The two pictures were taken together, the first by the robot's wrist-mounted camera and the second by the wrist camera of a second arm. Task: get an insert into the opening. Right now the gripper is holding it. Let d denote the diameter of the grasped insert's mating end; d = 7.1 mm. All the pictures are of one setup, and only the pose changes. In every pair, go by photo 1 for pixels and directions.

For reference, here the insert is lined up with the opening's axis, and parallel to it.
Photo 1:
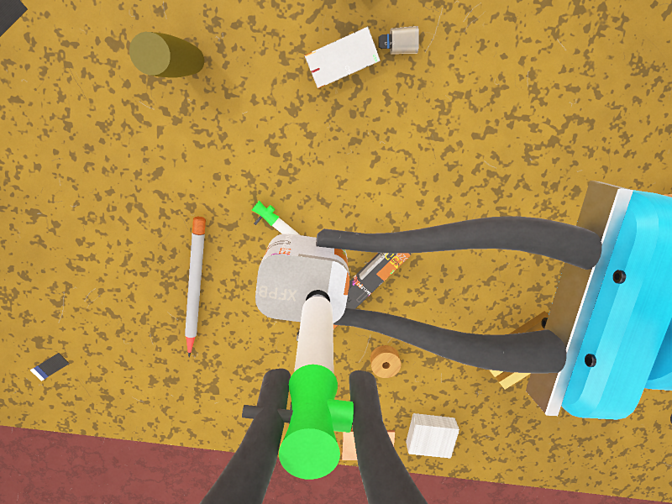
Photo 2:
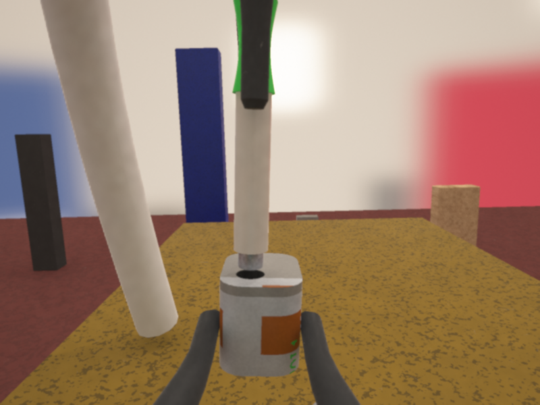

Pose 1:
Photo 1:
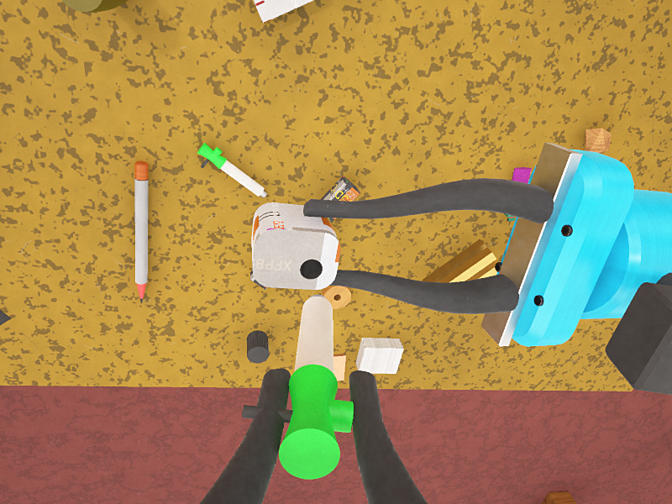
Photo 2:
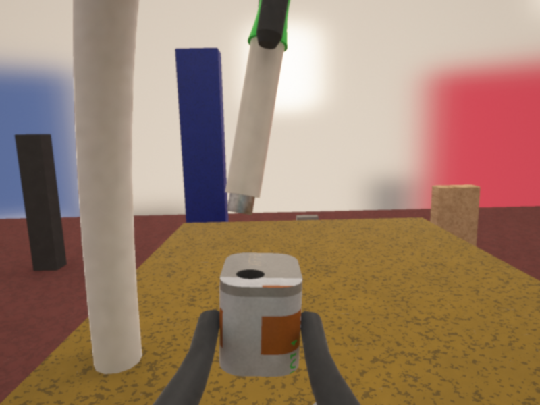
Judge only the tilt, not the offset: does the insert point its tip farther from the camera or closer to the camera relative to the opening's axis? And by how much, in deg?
farther, 11 degrees

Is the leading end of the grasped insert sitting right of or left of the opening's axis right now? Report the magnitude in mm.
left, 0.8 mm

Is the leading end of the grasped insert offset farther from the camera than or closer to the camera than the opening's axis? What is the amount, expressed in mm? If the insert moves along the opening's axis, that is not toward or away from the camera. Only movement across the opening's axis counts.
farther, 3.2 mm

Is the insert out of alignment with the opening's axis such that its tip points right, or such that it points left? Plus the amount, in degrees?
right, 7 degrees

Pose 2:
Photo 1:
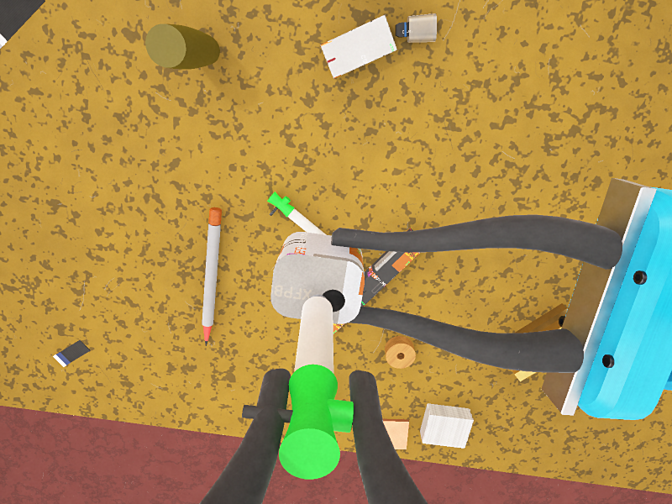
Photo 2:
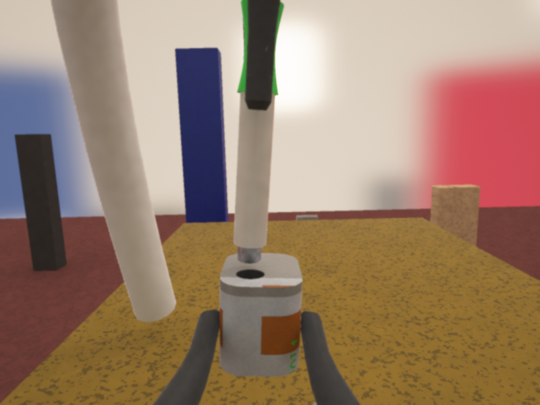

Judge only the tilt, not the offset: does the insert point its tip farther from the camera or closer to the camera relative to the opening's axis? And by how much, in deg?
farther, 2 degrees

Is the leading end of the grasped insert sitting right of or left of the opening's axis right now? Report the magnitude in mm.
left, 4.9 mm

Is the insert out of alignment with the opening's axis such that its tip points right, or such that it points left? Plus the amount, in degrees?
left, 2 degrees

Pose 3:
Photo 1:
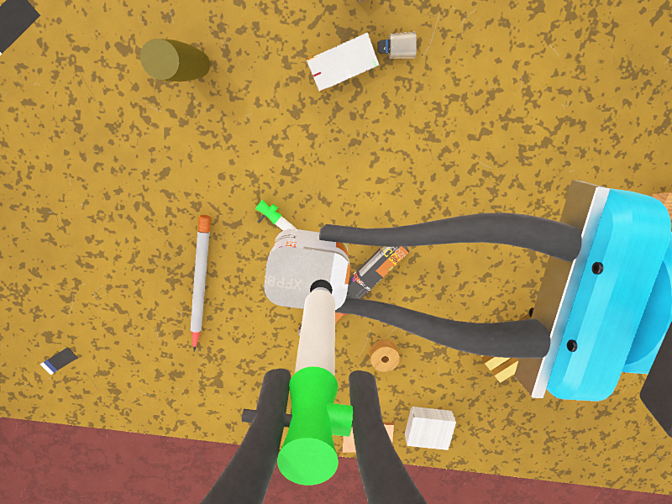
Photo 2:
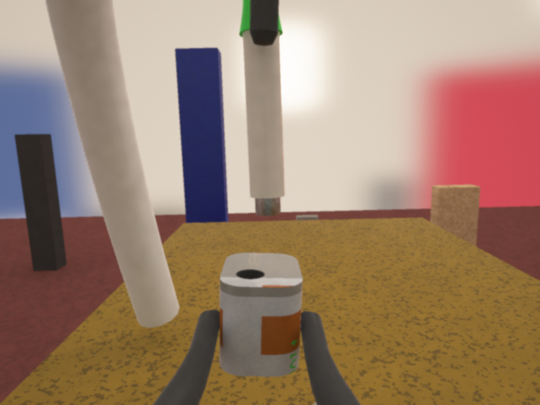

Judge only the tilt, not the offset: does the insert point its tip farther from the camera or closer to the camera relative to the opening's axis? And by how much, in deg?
closer, 4 degrees

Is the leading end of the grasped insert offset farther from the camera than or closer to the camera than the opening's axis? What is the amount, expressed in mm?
closer, 4.7 mm

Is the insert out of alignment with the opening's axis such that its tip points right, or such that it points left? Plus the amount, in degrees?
right, 1 degree

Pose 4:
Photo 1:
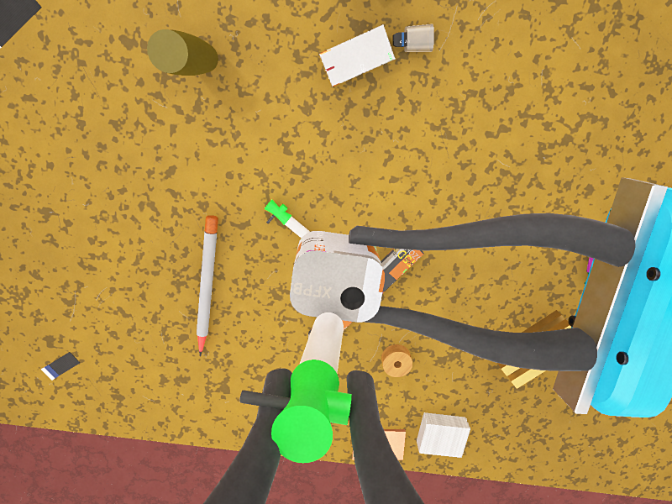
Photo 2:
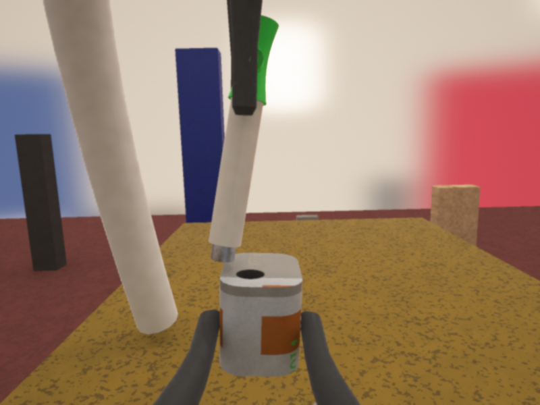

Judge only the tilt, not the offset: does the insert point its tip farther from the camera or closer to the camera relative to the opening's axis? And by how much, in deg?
farther, 9 degrees

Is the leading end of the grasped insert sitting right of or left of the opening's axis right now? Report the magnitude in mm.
left, 8.1 mm

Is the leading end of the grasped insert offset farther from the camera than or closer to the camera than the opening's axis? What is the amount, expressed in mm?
farther, 7.3 mm

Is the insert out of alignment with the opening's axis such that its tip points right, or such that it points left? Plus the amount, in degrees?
right, 4 degrees
